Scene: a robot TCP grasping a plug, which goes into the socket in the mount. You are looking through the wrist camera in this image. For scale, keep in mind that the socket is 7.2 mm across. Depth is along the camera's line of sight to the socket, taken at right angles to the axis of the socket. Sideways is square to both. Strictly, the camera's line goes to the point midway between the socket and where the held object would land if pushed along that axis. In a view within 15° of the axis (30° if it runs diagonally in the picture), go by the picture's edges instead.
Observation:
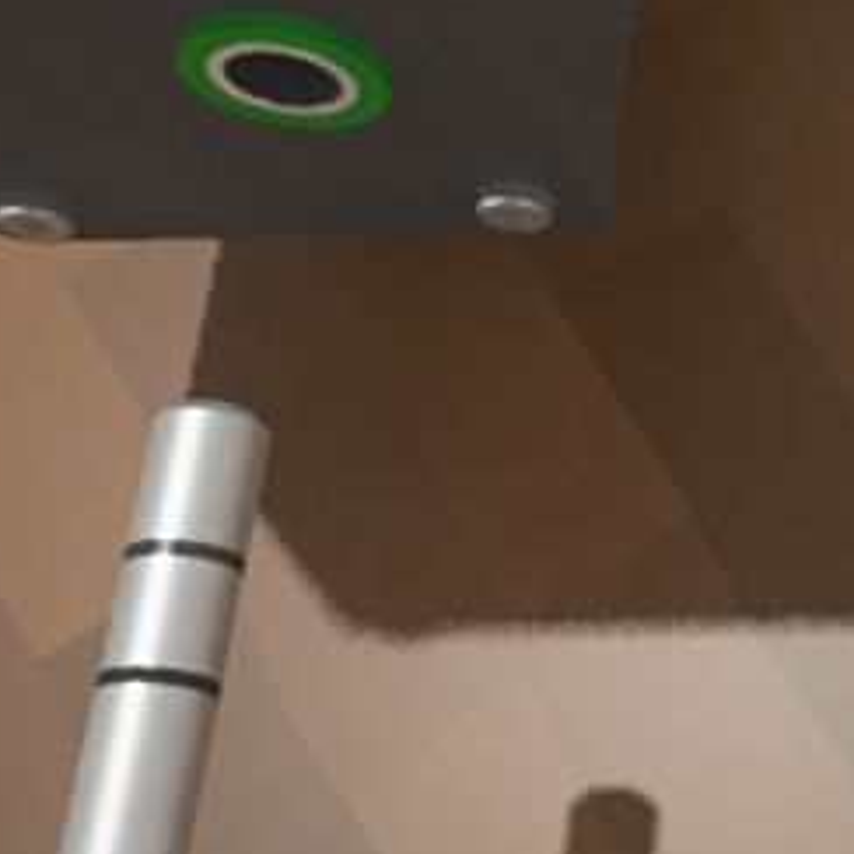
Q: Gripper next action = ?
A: It's lined up and straight, so guide it straight in.
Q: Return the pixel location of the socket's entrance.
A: (283, 79)
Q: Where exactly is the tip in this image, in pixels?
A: (216, 414)
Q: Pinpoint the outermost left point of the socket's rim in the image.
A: (222, 66)
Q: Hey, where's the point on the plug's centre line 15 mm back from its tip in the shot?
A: (166, 655)
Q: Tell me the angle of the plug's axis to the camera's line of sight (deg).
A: 70
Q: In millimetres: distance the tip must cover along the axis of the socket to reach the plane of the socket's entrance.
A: 23.3 mm
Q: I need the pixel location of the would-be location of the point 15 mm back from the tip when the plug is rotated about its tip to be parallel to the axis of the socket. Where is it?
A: (166, 655)
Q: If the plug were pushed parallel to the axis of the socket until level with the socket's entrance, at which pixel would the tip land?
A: (285, 79)
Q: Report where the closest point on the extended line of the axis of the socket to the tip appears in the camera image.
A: (213, 413)
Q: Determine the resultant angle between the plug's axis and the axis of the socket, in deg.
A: 0
